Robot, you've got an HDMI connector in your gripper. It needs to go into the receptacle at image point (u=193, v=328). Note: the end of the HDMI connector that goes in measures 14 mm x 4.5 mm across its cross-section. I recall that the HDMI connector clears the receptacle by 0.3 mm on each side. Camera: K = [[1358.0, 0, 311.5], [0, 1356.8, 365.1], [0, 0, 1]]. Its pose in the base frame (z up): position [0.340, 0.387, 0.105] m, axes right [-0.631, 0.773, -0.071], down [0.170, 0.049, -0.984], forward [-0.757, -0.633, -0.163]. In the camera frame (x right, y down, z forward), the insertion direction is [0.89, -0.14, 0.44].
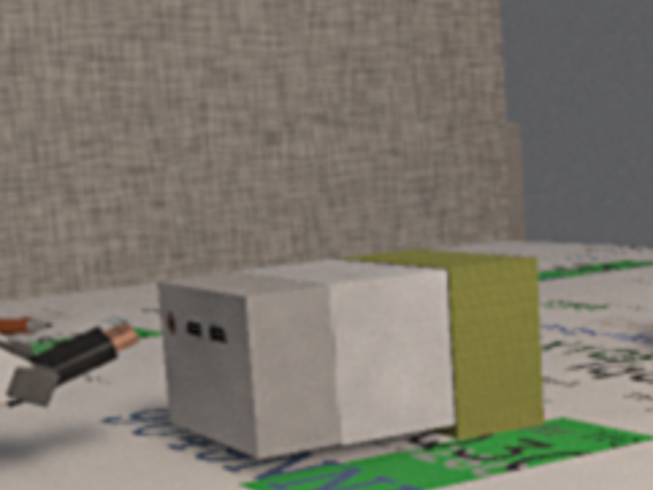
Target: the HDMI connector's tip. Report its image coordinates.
(131, 330)
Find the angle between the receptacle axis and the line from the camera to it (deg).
69°
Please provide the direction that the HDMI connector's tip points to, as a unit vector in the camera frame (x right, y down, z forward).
[0.86, -0.43, 0.26]
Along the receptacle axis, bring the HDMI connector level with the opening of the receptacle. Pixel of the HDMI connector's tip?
(174, 325)
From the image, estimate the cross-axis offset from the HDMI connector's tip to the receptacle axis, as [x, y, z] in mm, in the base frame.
[7.3, 16.6, 0.3]
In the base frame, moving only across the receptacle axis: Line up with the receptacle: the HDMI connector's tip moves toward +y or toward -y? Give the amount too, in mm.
Hard to tell from this view: probably between 12.0 mm +y and 23.0 mm +y. I'd look again from closer, or from another side.
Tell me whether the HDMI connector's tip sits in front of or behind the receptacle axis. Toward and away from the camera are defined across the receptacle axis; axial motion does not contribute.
Behind
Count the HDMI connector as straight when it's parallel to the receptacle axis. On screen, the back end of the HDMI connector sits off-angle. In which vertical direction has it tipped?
Down
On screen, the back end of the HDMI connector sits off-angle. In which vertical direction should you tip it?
Up
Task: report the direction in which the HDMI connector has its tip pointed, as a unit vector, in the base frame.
[-0.82, 0.48, 0.32]
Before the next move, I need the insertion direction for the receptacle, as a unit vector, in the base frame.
[-0.92, 0.40, 0.00]
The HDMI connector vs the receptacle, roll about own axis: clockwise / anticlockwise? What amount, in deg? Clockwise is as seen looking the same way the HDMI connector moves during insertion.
Hard to tell from this view: somewhere between 36° clockwise and 4° clockwise. A closer look or another angle would help.
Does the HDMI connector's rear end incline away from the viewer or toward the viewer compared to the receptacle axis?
Away
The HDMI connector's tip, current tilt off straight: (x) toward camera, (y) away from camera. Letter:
x
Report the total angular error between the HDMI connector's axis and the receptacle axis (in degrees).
20°
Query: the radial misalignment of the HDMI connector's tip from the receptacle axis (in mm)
18.1 mm
